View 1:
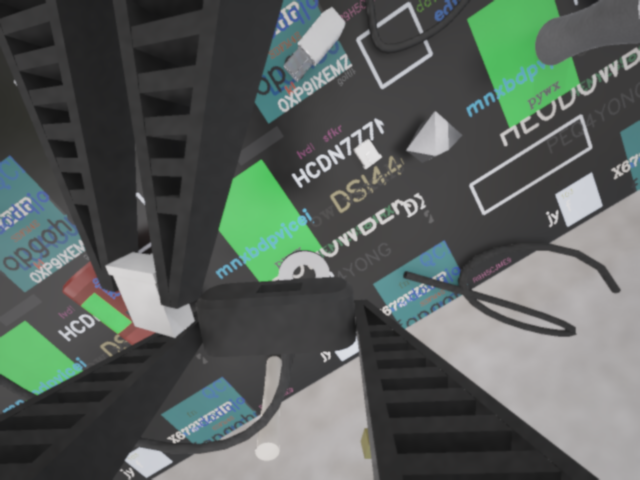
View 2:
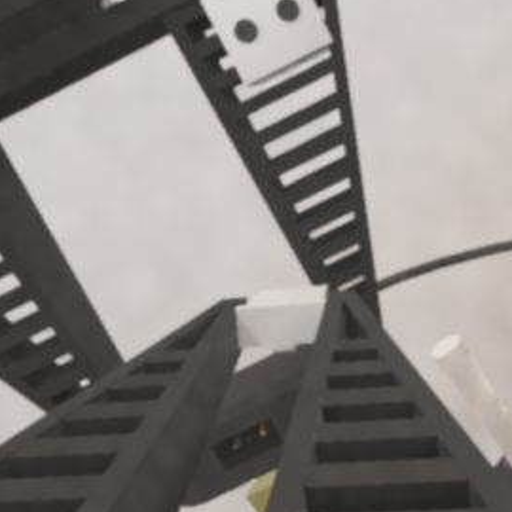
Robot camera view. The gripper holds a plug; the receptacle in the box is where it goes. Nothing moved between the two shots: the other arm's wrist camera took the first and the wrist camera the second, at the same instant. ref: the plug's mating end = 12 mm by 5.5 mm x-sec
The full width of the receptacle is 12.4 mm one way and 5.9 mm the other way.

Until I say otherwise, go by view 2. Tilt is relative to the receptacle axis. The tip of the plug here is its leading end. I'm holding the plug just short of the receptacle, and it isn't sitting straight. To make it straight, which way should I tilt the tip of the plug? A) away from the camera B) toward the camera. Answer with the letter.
B

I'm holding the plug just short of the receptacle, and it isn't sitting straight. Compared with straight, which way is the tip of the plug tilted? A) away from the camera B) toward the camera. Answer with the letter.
A

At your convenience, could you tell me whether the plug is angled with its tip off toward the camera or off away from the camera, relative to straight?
Away

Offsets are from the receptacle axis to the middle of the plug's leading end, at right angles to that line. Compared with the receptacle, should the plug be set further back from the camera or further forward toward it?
Further back

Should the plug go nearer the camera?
No

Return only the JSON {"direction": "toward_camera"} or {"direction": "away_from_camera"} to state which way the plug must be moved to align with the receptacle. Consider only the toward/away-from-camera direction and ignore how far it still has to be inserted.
{"direction": "away_from_camera"}

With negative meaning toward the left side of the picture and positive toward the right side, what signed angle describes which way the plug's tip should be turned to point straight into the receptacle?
-6°

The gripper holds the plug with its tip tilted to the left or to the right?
The tip is tilted to the right.

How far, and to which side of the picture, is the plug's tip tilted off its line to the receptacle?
6° to the right

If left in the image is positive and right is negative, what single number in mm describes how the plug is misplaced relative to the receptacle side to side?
-3 mm

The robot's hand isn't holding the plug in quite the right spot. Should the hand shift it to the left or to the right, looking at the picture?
It should shift it to the left.

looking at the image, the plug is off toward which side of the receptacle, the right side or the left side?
the right side

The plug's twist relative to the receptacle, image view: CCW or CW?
CW

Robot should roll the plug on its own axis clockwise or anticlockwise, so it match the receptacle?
anticlockwise

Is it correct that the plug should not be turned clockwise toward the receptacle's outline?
Yes
